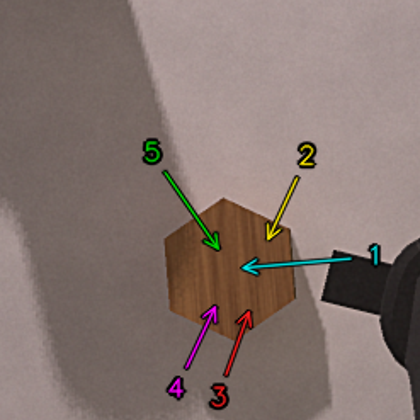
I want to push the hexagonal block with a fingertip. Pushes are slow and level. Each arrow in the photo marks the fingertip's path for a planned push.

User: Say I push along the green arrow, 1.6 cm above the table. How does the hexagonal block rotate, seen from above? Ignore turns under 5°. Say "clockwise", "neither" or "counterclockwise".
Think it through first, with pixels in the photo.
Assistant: The push goes from [164, 172] to [217, 248].
In the photo, it goes mostly down.
The center of mass is at [231, 268].
The push's line passes through the center of mass.
Pushing down, through the center of mass, slides it with almost no turn.
Answer: neither
